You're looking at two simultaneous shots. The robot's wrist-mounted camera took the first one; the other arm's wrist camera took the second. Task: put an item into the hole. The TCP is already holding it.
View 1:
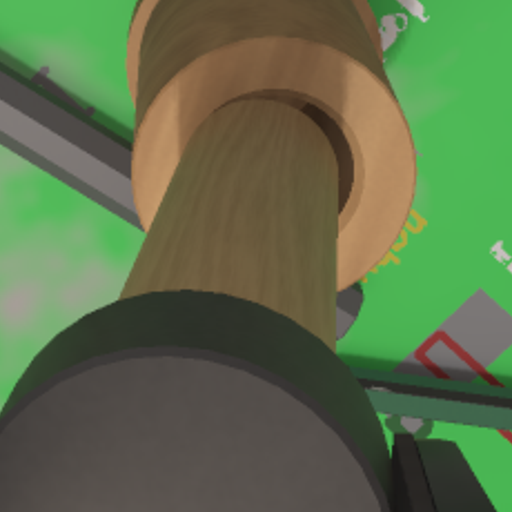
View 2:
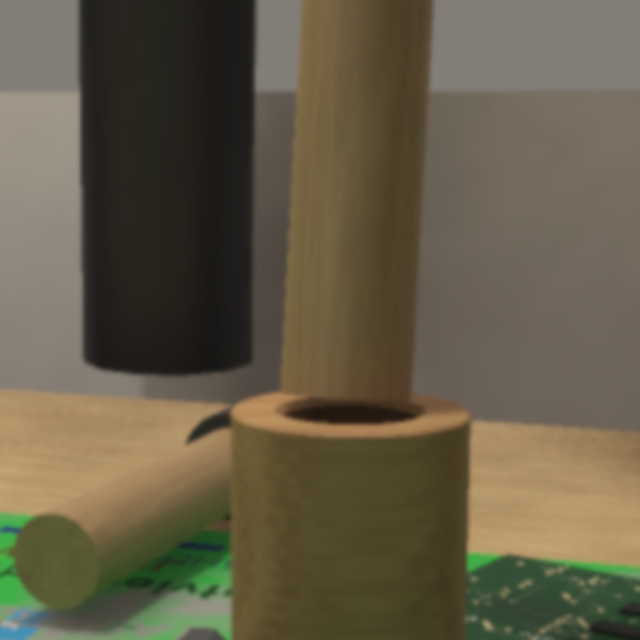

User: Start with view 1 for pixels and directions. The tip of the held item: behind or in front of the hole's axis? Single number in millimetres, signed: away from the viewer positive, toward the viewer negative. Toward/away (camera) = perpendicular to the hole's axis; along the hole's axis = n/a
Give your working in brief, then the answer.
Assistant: View 1: tip at (258, 177), hole at (273, 175)
View 2: tip at (345, 396), hole at (350, 410)
Let g be the gap along the axis, d the offset away from view 1's camera, and s the offset to the right in view 1
s ≈ -1.9 mm
In view 1 it looks -0.1 mm out along the axis: 0.35 g + 0.94 d + 0.01 s = -0.1
In view 2 it looks 2.0 mm out along the axis: 0.98 g - 0.12 d - 0.15 s = 2.0
Solving: g = 1.7 mm, d = -0.7 mm
Final answer: -0.7
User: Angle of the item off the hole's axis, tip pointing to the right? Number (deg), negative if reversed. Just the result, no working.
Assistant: 5
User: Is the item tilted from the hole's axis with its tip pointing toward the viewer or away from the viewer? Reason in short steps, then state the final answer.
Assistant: Tip at (258, 177)
50 mm back along its center line: (231, 302)
If it were straight, that would be at (285, 359)
The difference has a component of 61.8 px toward the viewer
At about 9.76 px/mm, that's 61.8 / 9.76 = 6.3 mm
Its tail end leans asin(6.3 / 50) = 7° that way, so its tip points away from the viewer
Final answer: away
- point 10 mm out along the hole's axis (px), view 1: (278, 204)
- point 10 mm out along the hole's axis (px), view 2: (350, 344)
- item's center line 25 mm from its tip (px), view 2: (355, 232)
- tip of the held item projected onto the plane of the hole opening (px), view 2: (345, 407)
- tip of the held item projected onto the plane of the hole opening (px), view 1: (258, 172)
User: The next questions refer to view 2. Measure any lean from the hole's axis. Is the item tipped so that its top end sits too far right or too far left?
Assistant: right
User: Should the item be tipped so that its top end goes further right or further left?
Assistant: left
